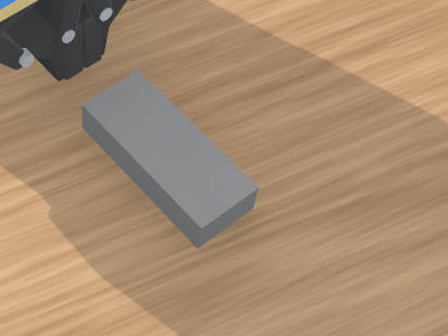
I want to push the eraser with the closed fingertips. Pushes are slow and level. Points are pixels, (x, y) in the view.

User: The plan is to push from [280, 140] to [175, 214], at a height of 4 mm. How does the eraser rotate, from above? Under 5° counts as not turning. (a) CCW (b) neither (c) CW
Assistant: c
